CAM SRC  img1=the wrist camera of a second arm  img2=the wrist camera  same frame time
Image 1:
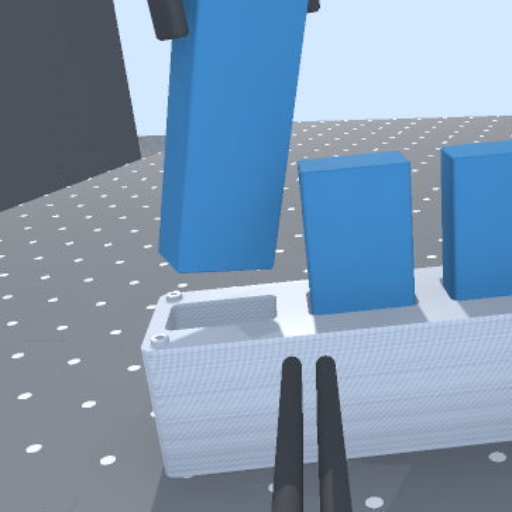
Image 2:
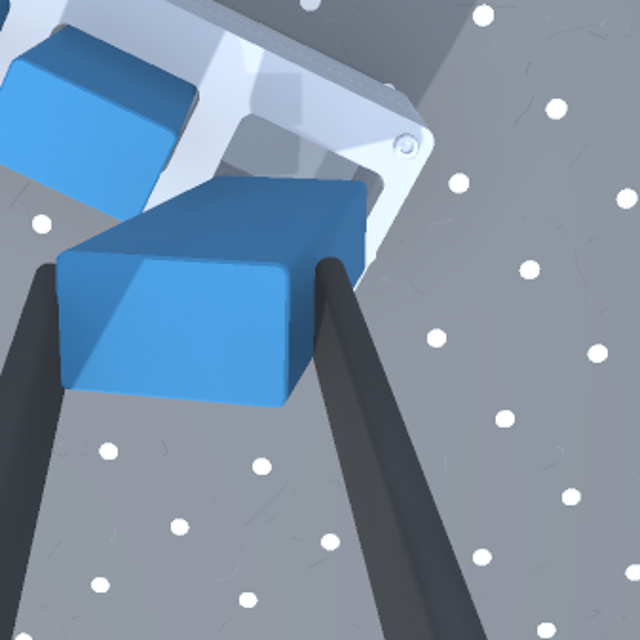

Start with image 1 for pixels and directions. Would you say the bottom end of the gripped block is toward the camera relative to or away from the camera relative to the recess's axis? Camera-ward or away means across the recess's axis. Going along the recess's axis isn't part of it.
Away

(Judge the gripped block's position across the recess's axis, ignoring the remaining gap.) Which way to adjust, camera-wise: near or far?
Near.

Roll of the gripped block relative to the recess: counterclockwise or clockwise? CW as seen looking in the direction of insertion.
Counterclockwise

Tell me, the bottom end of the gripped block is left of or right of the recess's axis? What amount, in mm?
Right, 0.4 mm
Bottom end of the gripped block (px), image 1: (216, 260)
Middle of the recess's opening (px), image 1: (222, 311)
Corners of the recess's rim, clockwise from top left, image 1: (172, 304), (276, 294), (277, 319), (163, 331)
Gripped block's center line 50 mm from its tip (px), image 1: (231, 101)
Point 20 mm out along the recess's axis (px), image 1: (213, 253)
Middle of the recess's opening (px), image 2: (295, 188)
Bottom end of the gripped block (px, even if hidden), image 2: (288, 224)
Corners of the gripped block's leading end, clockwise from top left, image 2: (214, 176), (365, 182), (362, 272), (214, 264)
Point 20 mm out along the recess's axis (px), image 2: (296, 212)
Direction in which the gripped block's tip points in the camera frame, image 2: [0.25, -0.14, 0.96]
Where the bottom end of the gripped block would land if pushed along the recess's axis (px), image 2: (287, 203)
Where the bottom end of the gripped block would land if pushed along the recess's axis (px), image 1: (223, 307)

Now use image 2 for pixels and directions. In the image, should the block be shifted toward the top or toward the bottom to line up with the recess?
Toward the top

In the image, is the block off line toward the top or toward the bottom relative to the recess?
Toward the bottom

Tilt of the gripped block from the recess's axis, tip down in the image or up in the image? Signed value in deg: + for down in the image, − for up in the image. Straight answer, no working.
6.5

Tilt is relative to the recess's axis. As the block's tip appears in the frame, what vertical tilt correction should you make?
Tip tilted up
